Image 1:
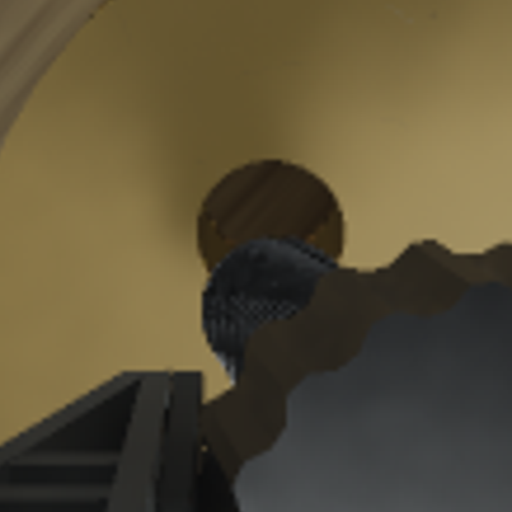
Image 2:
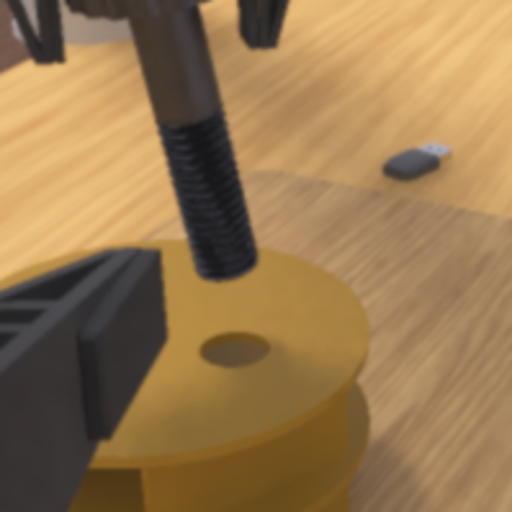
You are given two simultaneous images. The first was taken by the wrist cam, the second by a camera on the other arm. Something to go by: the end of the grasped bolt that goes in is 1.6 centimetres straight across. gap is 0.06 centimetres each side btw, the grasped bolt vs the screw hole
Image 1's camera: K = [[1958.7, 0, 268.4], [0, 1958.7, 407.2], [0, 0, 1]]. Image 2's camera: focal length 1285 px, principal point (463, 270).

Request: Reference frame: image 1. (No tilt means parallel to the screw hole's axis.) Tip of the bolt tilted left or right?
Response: Left
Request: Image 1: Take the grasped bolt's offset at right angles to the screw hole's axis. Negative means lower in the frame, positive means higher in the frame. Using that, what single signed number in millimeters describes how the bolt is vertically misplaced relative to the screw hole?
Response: -3.3 mm
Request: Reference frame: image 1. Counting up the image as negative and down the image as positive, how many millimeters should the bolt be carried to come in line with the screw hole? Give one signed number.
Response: -3.3 mm
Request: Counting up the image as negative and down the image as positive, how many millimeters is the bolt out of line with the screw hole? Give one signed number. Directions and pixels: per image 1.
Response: +3.3 mm
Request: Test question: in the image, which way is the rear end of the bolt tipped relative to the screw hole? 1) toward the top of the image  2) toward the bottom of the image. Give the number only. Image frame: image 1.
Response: 1
